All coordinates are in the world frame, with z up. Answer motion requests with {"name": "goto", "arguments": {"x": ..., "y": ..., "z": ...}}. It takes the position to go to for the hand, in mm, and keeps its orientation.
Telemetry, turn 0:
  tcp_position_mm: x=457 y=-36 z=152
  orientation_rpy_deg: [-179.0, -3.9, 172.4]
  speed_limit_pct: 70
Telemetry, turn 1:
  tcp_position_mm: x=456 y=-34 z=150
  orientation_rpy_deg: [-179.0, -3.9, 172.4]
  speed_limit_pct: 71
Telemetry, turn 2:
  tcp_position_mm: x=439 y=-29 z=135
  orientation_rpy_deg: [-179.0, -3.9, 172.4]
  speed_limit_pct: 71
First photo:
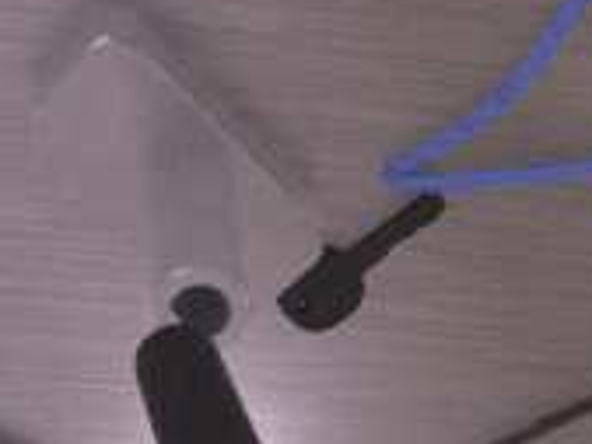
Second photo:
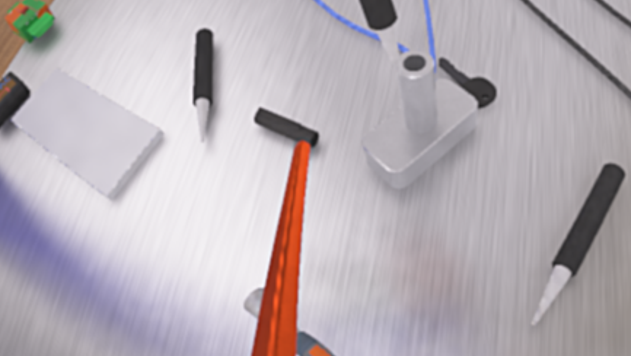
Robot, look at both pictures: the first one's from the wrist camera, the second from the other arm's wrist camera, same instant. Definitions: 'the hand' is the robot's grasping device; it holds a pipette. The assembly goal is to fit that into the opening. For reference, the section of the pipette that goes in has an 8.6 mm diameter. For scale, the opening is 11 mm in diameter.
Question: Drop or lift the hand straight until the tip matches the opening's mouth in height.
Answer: {"name": "goto", "arguments": {"x": 439, "y": -29, "z": 134}}

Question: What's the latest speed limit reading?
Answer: 71%

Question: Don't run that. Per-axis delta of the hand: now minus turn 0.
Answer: x=-18 y=7 z=-17

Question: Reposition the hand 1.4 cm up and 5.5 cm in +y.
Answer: {"name": "goto", "arguments": {"x": 439, "y": 26, "z": 149}}
